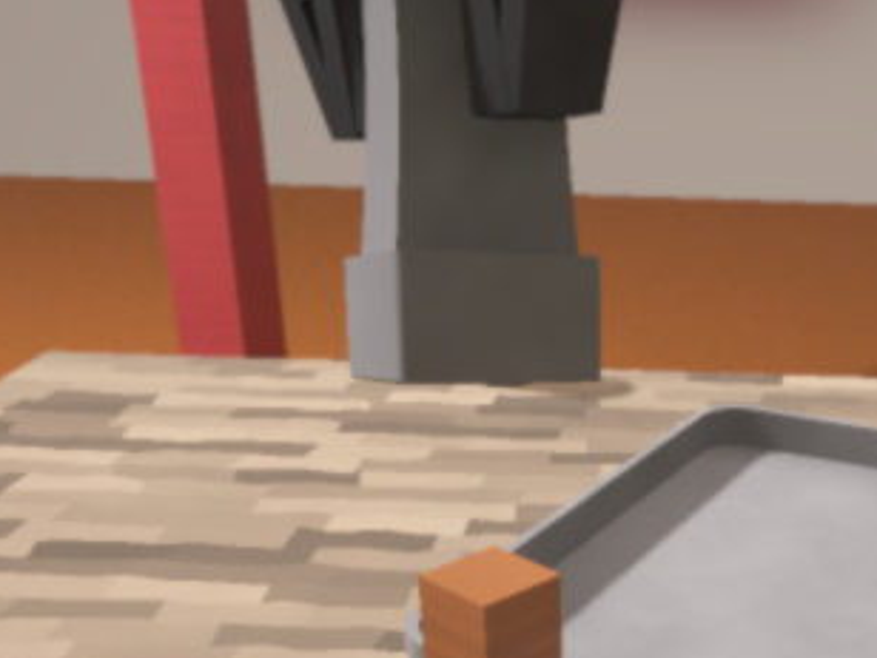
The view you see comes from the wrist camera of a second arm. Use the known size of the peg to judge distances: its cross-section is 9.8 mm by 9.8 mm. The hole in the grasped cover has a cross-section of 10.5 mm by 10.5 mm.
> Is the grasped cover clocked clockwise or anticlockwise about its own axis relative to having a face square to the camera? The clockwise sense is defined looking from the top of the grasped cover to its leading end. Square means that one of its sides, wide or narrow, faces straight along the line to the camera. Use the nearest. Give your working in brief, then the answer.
Across its leading end, its midline runs from (372, 381) to (566, 378)
Square to the camera, that would run from (369, 380) to (573, 380)
So it's rolled about 19° anticlockwise
So: Anticlockwise
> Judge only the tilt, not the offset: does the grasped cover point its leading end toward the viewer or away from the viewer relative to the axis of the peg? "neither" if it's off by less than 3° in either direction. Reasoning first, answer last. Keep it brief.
If it were straight, the grasped cover would be seen about 73° from end-on
It's seen about 88° from end-on
Its top leans 88 - 73 = 15° away from the viewer, so its leading end points toward the viewer
So: Toward
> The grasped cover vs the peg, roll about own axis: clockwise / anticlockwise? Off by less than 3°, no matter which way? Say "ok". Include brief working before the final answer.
Across its leading end, its midline runs from (372, 381) to (566, 378)
Matched to the peg, that would run from (389, 382) to (547, 378)
So it's rolled about 20° clockwise
So: Clockwise
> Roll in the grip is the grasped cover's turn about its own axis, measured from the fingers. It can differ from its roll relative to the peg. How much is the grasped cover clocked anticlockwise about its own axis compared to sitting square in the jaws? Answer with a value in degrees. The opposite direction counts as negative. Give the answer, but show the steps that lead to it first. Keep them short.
Across its leading end, its midline runs from (372, 381) to (566, 378)
Square in the fingers, that would run from (389, 382) to (548, 378)
So it's rolled about 20° clockwise
So: -20
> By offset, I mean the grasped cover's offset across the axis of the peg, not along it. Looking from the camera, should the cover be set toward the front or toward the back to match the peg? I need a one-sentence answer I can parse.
It should be set toward the front.
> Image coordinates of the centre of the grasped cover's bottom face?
(473, 380)
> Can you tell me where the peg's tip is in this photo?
(489, 574)
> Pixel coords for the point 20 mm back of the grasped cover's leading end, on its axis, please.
(467, 169)
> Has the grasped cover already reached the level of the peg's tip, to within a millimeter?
No
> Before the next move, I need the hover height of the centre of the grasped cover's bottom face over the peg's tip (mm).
17.0
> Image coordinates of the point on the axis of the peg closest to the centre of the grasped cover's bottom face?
(481, 408)
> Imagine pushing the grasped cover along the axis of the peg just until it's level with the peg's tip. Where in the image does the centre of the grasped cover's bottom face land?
(481, 538)
